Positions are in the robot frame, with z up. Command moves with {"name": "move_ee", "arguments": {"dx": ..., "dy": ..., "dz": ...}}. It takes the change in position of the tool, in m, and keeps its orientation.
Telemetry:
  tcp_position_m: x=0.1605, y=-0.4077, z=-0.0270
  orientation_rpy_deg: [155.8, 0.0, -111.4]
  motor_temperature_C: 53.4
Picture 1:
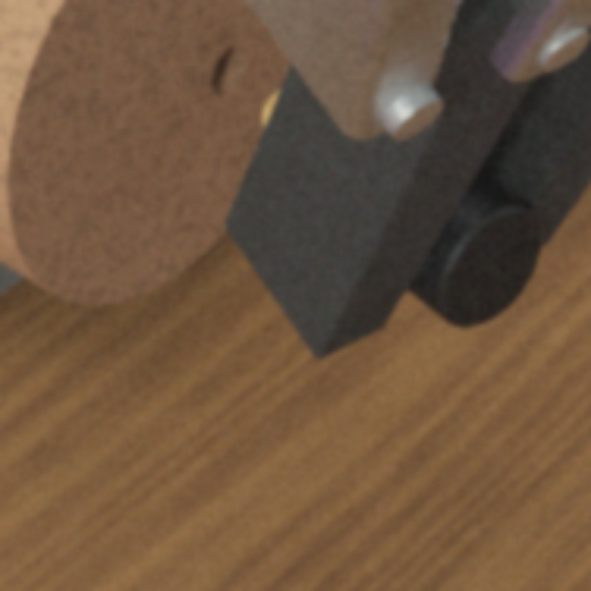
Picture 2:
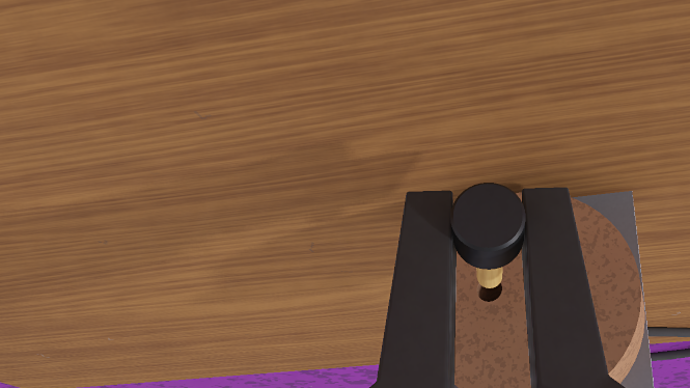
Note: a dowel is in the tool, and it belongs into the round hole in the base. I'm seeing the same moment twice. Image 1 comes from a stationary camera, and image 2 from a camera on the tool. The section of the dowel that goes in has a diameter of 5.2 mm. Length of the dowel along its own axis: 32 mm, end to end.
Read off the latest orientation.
[155.8, 0.0, -111.4]
